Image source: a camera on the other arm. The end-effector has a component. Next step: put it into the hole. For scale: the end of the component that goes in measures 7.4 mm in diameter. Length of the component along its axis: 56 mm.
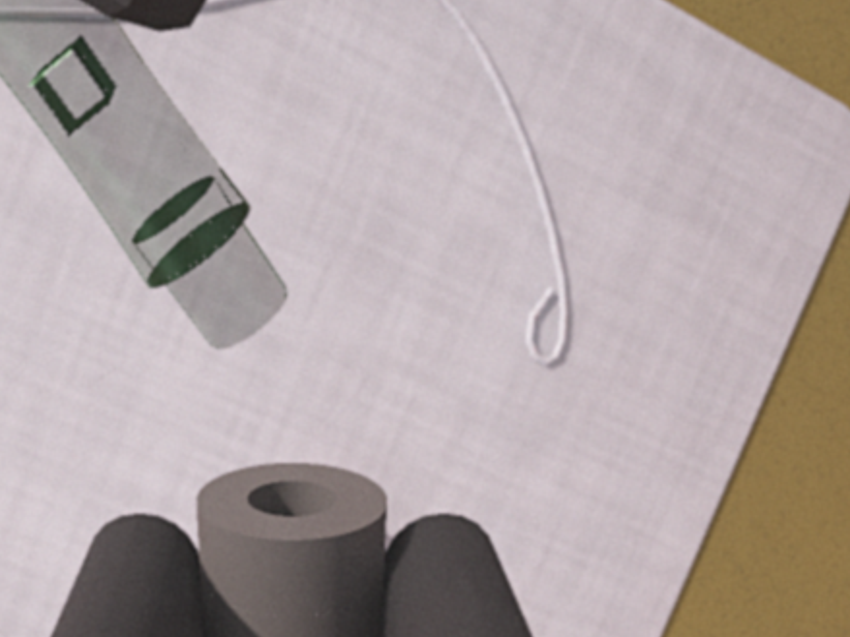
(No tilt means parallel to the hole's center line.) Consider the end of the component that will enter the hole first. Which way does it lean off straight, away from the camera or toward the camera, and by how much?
Away from the camera, 9°
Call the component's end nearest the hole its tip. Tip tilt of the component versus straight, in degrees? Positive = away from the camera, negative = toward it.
+9°
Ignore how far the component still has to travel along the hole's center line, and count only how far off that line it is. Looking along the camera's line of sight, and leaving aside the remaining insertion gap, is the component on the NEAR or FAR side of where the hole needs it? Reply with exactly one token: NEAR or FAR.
NEAR
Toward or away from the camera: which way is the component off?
Toward the camera
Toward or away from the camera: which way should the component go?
Away from the camera
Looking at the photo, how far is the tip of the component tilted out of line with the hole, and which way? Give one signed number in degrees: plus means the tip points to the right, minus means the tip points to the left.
33°
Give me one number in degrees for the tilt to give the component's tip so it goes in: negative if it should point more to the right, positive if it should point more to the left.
+33°
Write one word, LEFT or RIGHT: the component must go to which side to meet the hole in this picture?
RIGHT
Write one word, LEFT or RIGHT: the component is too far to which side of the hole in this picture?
LEFT
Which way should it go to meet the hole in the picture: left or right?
Right
